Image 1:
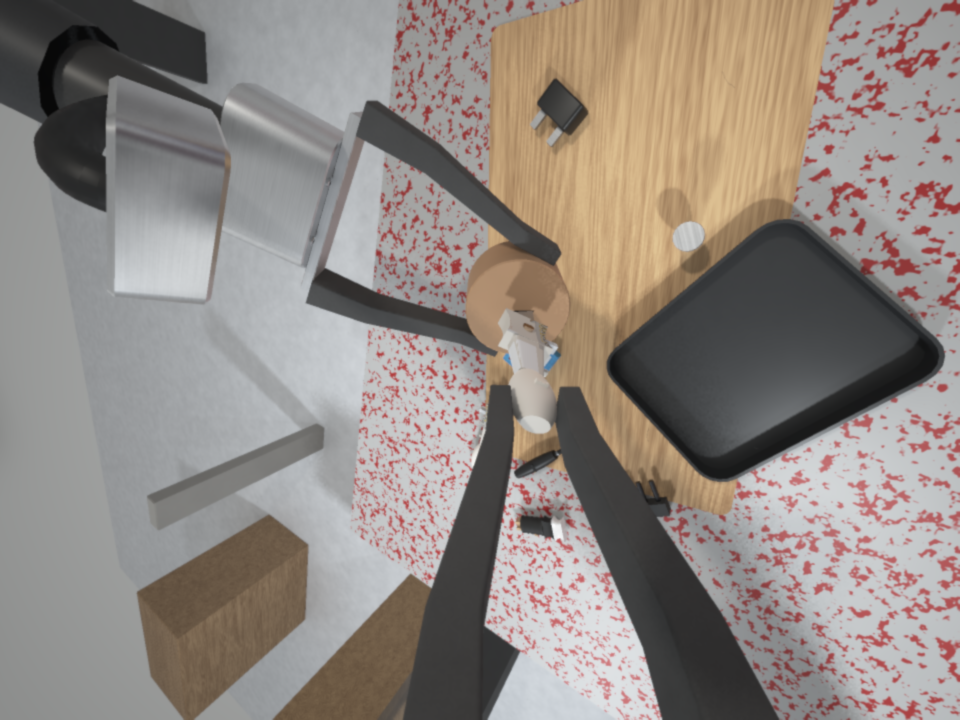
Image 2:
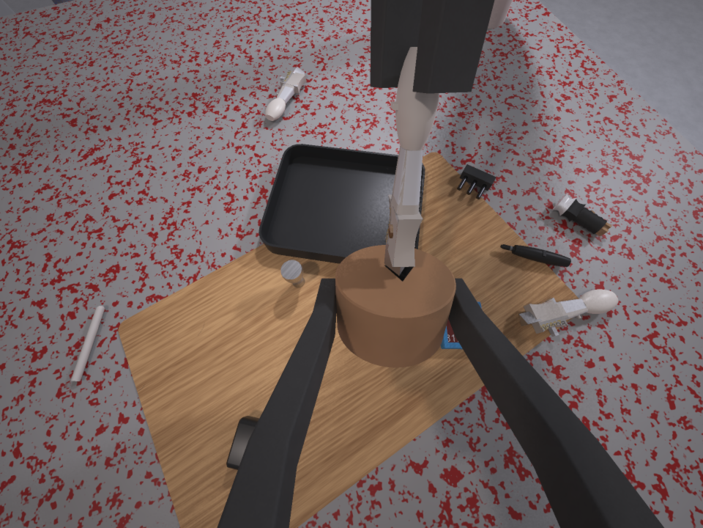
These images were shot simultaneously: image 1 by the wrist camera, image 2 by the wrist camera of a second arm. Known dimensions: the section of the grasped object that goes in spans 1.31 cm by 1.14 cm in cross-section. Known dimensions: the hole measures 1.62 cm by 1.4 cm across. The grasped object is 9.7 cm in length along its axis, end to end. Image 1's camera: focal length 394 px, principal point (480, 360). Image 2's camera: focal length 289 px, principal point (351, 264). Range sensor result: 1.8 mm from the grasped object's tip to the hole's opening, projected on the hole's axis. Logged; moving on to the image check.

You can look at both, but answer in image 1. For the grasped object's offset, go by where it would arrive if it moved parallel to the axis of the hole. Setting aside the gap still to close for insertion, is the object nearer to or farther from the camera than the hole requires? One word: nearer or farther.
nearer
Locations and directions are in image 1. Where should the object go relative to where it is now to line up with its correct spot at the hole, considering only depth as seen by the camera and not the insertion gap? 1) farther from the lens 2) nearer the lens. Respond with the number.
1
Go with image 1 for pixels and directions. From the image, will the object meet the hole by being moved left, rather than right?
Yes
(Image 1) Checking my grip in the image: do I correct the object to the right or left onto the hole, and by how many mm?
Left, 1.3 mm
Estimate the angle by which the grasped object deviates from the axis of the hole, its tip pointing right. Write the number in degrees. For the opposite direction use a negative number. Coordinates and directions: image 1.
1
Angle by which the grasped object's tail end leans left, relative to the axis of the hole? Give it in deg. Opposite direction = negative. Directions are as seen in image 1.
1
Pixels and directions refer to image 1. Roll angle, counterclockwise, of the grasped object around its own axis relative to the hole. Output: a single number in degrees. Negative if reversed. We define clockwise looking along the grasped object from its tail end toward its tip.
3
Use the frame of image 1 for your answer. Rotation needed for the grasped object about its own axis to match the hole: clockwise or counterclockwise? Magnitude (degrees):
3 degrees clockwise
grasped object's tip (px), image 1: (521, 316)
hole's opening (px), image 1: (519, 318)
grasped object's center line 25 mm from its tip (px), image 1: (524, 337)
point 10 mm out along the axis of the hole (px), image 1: (521, 325)
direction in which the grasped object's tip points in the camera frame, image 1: [0.03, -0.55, 0.84]
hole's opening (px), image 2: (400, 270)
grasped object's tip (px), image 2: (396, 267)
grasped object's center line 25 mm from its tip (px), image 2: (401, 227)
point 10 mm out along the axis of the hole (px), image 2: (402, 255)
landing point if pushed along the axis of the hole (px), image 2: (396, 270)
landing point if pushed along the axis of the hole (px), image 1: (521, 315)
